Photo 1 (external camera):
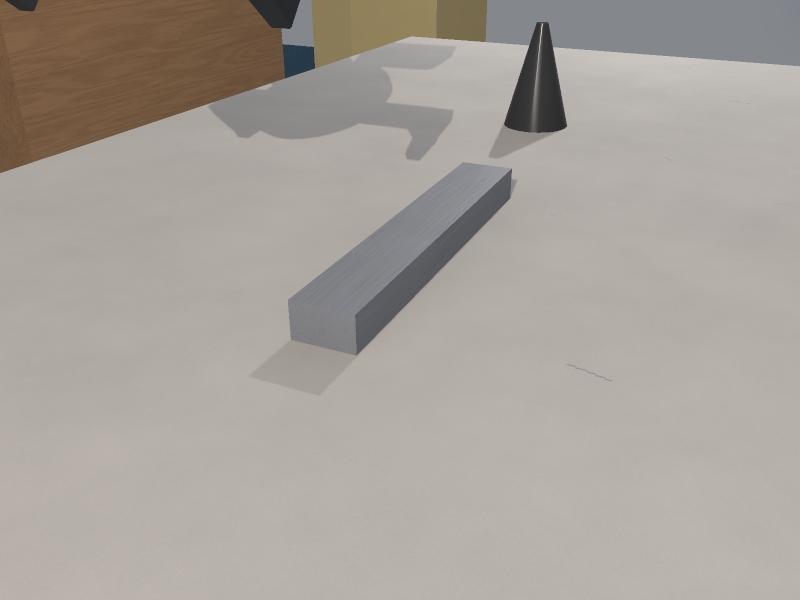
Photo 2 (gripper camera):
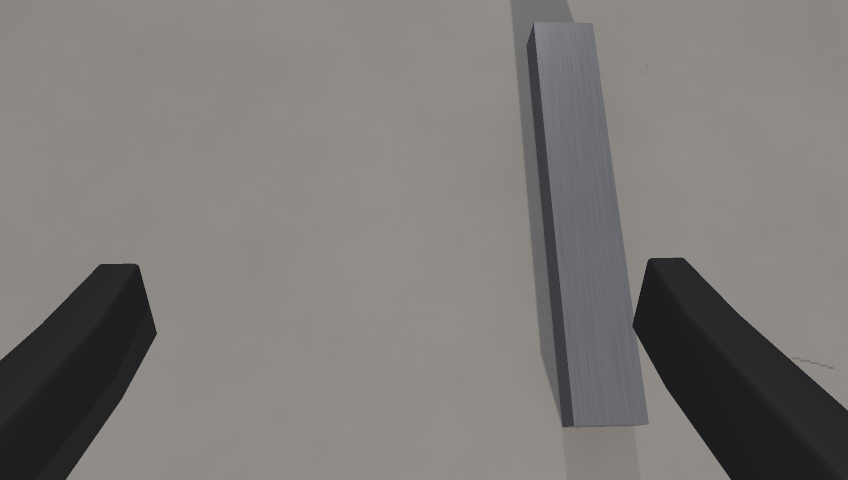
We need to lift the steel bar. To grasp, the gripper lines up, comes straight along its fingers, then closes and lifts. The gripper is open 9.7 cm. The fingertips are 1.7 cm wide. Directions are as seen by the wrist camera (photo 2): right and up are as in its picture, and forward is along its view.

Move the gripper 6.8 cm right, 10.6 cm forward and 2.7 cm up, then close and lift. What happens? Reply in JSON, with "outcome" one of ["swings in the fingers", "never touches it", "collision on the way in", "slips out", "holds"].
{"outcome": "holds"}

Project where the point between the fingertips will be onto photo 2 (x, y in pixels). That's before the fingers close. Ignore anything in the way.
(593, 198)

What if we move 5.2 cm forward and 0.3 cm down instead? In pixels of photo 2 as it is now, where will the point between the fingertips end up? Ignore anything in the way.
(406, 288)

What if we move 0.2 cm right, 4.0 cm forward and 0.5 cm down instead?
(413, 302)

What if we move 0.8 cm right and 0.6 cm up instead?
(441, 268)

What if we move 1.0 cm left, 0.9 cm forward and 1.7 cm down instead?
(353, 371)

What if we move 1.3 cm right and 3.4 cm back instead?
(478, 320)

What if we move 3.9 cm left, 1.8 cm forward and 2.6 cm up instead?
(231, 175)
